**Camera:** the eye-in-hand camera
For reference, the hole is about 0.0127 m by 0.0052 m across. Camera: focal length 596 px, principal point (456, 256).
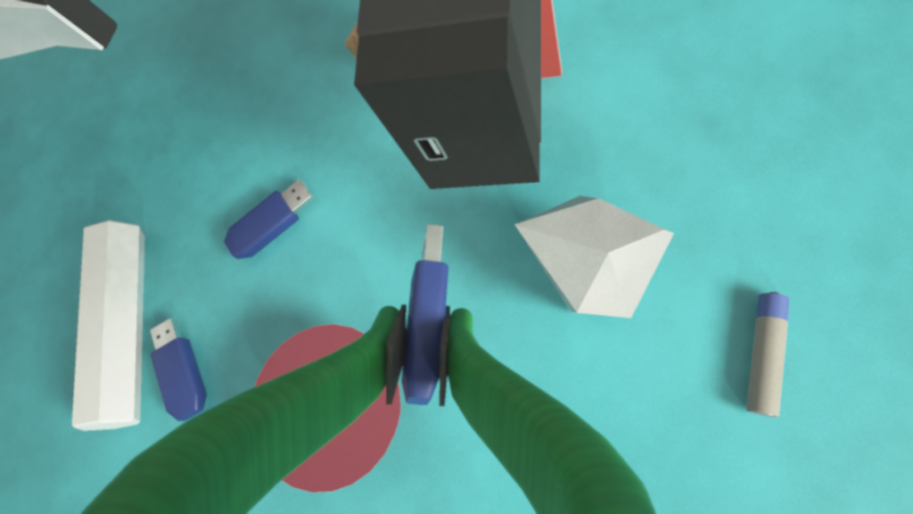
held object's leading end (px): (432, 233)
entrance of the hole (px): (431, 149)
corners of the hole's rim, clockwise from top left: (416, 140), (433, 138), (445, 158), (429, 159)
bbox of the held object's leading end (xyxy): [422, 223, 443, 242]
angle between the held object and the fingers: 54°
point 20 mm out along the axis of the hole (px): (427, 211)
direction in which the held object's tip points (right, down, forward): [0.06, -0.92, 0.40]
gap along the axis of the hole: 27 mm
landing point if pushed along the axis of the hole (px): (437, 148)
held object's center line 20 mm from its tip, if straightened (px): (429, 301)

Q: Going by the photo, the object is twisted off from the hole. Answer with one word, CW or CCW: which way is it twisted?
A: CW

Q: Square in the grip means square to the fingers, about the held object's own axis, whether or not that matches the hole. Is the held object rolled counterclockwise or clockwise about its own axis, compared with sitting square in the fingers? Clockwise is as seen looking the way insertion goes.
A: clockwise

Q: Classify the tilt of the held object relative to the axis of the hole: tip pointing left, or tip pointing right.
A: right

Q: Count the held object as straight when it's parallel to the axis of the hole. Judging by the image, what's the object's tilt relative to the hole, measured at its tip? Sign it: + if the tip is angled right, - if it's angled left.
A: 2°

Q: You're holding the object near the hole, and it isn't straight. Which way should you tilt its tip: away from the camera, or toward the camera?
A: toward
